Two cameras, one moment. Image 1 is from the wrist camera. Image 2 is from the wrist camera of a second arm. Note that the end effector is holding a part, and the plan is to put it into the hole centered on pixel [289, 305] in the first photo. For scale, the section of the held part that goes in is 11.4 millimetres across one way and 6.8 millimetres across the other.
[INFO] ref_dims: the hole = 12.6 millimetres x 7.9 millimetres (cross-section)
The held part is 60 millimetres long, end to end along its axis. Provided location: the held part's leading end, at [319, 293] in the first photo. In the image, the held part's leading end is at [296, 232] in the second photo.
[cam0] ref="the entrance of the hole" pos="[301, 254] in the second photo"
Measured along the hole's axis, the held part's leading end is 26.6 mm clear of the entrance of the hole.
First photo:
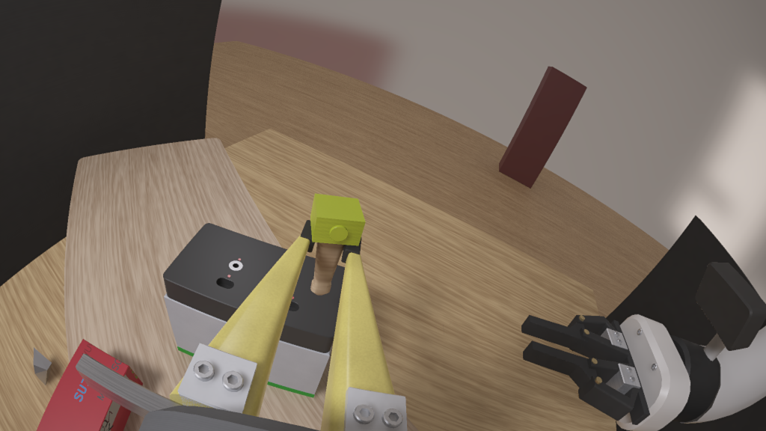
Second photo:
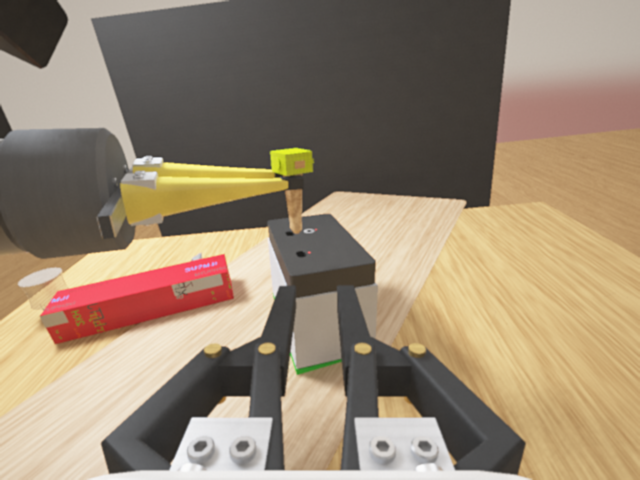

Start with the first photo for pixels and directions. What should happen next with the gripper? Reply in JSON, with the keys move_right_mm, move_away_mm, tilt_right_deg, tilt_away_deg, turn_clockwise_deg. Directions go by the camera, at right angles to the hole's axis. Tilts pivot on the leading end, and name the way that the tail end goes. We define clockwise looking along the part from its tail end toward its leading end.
{"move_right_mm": -16.1, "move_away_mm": 7.3, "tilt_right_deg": 3, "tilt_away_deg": 0, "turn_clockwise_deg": 17}
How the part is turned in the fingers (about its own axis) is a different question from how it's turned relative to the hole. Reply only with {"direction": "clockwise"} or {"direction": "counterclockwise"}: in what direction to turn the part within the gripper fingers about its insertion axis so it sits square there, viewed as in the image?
{"direction": "clockwise"}
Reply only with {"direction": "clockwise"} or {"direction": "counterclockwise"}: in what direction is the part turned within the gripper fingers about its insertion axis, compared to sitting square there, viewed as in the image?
{"direction": "counterclockwise"}
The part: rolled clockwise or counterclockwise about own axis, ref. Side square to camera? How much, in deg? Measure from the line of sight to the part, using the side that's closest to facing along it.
counterclockwise, 14°
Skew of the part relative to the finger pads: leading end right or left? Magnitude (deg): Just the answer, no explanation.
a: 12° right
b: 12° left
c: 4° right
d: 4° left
c
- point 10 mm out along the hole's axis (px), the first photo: [291, 295]
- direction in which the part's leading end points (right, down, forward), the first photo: [-0.27, 0.82, 0.50]
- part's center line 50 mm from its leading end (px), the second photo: [291, 165]
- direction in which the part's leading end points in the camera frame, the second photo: [0.04, 0.93, 0.36]
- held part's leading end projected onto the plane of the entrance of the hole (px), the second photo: [298, 263]
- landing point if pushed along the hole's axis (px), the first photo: [311, 319]
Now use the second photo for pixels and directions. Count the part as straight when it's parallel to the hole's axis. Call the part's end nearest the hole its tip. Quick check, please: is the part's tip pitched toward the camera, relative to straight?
Yes
